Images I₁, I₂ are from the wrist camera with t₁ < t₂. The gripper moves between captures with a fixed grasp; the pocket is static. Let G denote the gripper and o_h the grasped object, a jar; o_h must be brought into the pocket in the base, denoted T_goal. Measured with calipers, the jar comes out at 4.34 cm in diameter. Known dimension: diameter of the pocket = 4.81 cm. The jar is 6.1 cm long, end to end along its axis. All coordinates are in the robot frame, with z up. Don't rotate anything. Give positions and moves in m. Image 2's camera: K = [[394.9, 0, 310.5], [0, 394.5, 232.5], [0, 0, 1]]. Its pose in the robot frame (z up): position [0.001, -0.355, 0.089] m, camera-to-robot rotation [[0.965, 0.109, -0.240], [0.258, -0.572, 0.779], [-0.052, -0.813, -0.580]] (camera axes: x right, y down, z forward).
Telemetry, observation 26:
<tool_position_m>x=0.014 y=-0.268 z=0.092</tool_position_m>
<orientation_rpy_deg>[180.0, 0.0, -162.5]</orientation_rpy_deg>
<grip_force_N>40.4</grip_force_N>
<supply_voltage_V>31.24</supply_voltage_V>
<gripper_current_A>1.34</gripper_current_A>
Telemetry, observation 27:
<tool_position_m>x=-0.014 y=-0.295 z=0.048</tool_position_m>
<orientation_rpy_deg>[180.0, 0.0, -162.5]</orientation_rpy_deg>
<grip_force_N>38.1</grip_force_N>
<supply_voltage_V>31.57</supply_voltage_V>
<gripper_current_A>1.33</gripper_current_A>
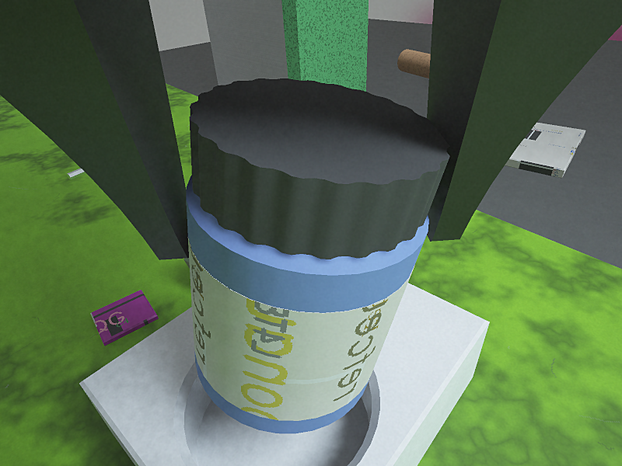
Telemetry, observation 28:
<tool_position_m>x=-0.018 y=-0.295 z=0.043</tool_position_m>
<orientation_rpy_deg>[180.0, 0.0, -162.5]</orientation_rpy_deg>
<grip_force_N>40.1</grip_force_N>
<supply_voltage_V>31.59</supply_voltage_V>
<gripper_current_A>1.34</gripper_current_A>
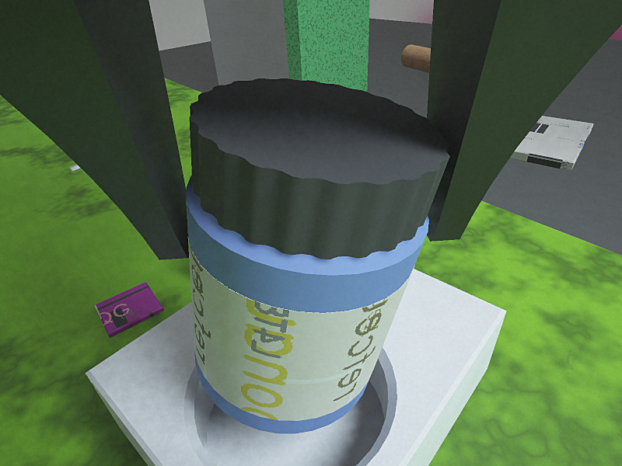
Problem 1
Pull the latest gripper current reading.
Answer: 1.34 A
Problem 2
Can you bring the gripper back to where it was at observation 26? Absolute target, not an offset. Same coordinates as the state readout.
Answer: x=0.014 y=-0.268 z=0.092
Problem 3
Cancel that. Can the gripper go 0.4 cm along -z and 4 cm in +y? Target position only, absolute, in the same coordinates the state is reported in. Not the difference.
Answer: x=-0.018 y=-0.255 z=0.039
